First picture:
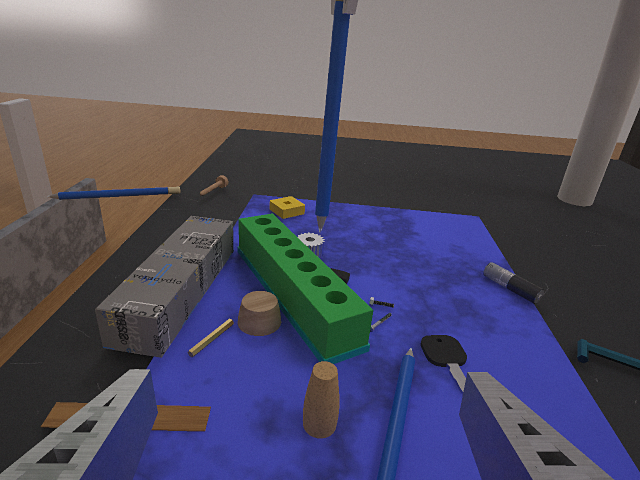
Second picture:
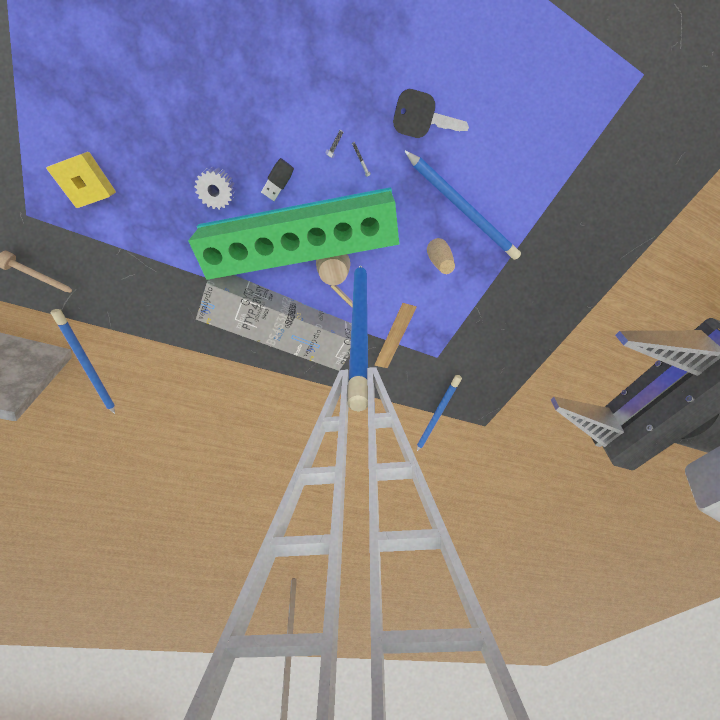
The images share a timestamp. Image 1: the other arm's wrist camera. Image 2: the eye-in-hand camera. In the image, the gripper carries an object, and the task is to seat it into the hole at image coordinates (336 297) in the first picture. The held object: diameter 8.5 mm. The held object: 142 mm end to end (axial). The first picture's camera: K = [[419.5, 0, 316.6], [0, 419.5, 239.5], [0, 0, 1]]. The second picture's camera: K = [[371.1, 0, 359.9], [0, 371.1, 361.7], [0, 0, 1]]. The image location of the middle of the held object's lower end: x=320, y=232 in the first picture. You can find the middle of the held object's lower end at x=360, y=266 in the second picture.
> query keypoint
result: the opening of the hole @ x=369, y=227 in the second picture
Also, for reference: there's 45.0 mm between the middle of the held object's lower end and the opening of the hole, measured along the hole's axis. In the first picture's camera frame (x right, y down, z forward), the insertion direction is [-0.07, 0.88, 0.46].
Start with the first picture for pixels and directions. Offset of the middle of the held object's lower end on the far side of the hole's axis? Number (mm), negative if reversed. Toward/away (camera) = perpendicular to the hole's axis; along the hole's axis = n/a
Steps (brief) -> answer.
The first picture: leading end at x=320, y=232, hole at x=336, y=297
The second picture: leading end at x=360, y=266, hole at x=369, y=227
Let g be the gap along the axis, d the offset away from the first picture's camera, and s the offset to the right in the first picture
s ≈ -14.6 mm
In the first picture it looks 39.1 mm out along the axis: 0.82 g + 0.57 d + 0.02 s = 39.1
In the second picture it looks 23.6 mm out along the axis: 0.34 g - 0.57 d - 0.75 s = 23.6
Solving: g = 44.9 mm, d = 4.6 mm
Answer: 4.6

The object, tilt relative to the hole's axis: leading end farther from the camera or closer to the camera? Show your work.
Leading end at x=320, y=232
50 mm back along its center line: x=327, y=153
If it were straight, that would be at x=326, y=155
The difference has a component of 1.9 px farther from the camera
At about 0.48 px/mm, that's 1.9 / 0.48 = 4.0 mm
Its back end leans asin(4.0 / 50) = 5° that way, so its leading end points closer to the camera
Answer: closer

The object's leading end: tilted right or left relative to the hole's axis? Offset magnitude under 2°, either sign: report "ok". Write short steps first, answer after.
Leading end at x=320, y=232
50 mm back along its center line: x=327, y=153
If it were straight, that would be at x=326, y=155
The difference has a component of 1.4 px right
At about 1.72 px/mm, that's 1.4 / 1.72 = 0.8 mm
Its back end leans asin(0.8 / 50) = 1° that way, so its leading end points left
Answer: ok

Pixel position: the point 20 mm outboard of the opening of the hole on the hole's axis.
x=339, y=271

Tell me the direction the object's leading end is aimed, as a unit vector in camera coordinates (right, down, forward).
[-0.09, 0.92, 0.39]

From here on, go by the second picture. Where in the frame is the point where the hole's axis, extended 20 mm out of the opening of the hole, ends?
x=372, y=236

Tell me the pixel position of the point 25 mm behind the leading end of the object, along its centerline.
x=360, y=281

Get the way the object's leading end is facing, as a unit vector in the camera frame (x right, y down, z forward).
[0.01, -0.60, 0.80]

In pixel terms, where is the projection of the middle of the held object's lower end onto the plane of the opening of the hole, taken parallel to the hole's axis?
x=357, y=241

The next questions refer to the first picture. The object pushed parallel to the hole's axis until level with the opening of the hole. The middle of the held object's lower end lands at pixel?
x=315, y=291

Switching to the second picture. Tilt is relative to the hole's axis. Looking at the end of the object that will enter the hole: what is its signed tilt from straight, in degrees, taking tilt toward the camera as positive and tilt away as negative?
-3°

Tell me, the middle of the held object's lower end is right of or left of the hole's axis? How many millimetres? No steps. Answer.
11.8 mm left
